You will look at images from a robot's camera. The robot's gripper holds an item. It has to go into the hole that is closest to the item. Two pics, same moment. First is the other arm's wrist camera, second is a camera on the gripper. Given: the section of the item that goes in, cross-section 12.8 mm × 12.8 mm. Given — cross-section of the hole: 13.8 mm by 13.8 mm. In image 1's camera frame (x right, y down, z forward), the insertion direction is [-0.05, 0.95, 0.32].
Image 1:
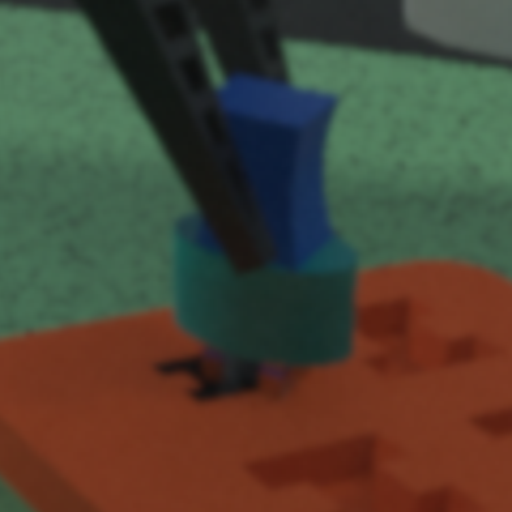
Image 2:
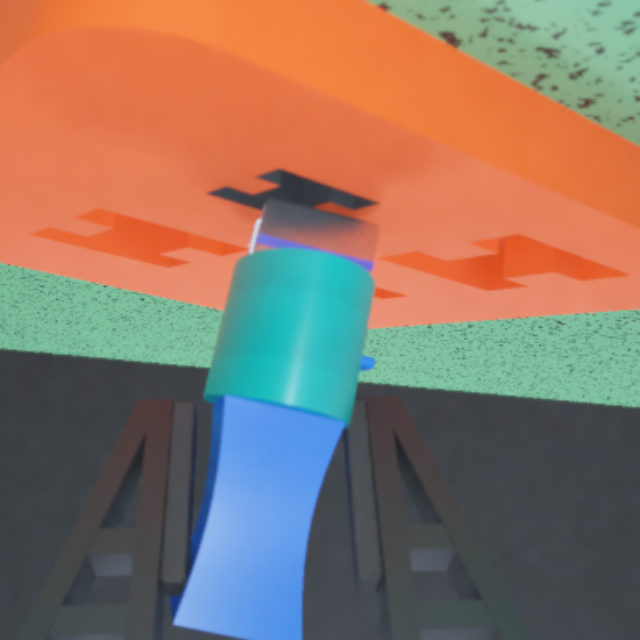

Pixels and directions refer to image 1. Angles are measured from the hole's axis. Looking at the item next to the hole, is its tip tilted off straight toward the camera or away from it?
Its tip is tilted off away from the camera.
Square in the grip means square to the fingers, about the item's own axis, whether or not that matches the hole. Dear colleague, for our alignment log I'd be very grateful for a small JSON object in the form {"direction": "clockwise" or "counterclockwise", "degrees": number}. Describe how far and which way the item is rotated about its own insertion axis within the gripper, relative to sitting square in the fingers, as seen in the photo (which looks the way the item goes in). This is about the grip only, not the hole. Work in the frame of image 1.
{"direction": "clockwise", "degrees": 8}
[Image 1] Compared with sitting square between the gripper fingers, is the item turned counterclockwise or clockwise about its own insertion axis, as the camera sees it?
Clockwise
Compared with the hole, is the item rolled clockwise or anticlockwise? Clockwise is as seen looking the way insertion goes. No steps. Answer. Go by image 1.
Anticlockwise
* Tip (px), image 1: [260, 372]
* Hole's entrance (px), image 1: [212, 375]
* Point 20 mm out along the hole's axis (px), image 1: [223, 251]
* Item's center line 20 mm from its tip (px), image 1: [264, 253]
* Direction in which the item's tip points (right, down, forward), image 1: [0.02, 0.92, 0.40]
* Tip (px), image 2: [313, 224]
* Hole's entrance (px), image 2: [291, 198]
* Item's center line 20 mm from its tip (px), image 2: [277, 393]
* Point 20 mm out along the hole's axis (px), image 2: [272, 381]
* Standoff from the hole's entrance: 0.9 mm
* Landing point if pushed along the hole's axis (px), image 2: [314, 217]
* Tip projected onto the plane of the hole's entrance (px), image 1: [260, 377]
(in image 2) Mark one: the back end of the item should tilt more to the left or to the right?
right
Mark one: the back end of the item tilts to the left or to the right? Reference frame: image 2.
left
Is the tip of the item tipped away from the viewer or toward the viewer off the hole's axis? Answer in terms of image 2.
Away
